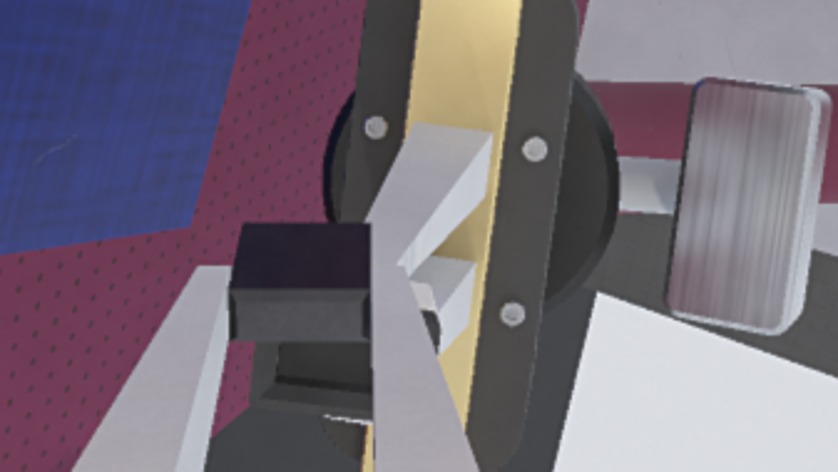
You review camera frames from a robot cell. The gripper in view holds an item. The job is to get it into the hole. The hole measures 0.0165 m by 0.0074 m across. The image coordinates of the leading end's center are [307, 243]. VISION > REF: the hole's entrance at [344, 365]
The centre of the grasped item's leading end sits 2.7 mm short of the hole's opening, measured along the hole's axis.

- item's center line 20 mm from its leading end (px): [300, 312]
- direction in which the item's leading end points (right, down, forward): [0.01, -0.29, 0.96]
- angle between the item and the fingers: 1 degree
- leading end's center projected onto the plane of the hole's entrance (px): [308, 239]
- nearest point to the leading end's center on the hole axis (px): [344, 371]

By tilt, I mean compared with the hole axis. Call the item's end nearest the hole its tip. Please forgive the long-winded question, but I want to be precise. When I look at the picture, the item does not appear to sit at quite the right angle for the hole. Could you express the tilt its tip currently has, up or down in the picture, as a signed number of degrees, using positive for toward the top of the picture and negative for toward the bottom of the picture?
+11°

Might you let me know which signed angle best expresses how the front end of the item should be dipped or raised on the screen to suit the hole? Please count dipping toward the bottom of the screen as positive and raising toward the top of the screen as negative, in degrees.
+11°

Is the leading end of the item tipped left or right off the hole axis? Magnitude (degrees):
0 degrees

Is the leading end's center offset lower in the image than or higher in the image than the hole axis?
higher

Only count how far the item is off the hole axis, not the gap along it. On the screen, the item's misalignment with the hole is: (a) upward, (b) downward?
(a) upward

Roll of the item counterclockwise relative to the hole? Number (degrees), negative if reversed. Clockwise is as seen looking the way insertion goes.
7

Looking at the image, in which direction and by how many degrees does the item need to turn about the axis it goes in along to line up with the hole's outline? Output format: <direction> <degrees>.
clockwise 7
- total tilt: 11 degrees
